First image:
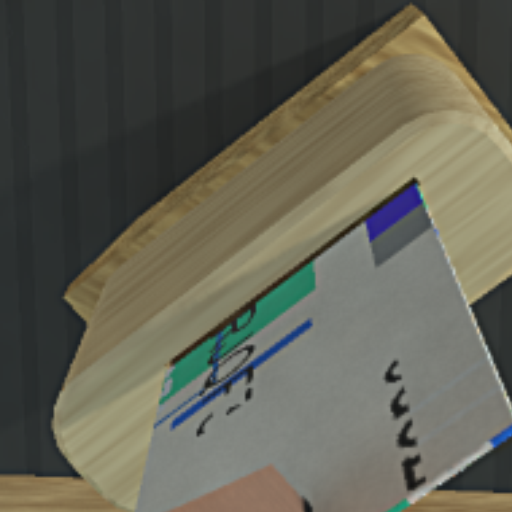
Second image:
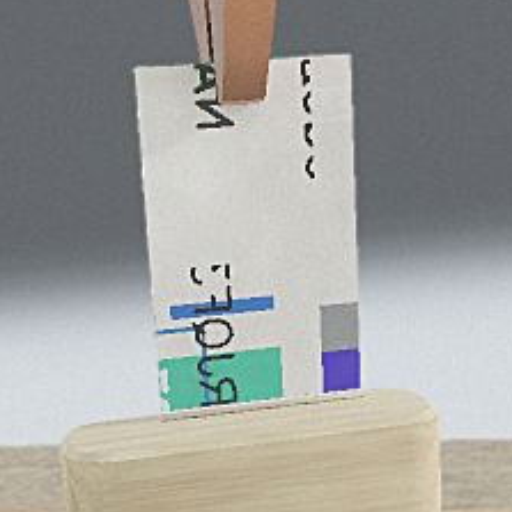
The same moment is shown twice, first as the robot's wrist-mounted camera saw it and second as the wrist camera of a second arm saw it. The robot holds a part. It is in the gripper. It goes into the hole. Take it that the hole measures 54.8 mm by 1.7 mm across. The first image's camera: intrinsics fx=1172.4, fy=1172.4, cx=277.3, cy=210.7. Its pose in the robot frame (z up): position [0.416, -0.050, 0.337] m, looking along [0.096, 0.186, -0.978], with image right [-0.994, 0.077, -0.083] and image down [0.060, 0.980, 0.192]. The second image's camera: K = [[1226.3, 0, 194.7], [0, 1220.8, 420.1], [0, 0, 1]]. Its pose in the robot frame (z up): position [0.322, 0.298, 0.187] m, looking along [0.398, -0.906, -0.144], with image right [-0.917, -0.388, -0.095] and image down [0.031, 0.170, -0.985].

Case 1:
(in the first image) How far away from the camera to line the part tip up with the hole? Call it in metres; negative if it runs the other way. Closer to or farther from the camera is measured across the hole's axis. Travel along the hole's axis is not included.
0.0000
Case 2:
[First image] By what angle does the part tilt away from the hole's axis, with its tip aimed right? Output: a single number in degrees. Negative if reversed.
0
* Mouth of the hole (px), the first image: [289, 276]
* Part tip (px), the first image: [289, 281]
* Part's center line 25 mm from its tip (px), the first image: [290, 339]
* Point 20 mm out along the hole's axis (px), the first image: [290, 321]
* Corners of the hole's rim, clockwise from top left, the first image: [166, 362], [411, 178], [417, 186], [173, 369]
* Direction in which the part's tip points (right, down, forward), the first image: [0.00, -0.29, 0.96]
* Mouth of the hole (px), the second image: [263, 408]
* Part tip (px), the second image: [262, 400]
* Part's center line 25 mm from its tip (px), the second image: [257, 306]
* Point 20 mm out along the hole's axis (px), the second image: [258, 334]
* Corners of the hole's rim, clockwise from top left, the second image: [162, 420], [359, 396], [361, 397], [163, 421]
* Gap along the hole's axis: 0.0024 m
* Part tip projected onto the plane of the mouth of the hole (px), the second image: [263, 408]
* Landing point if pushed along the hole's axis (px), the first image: [289, 276]
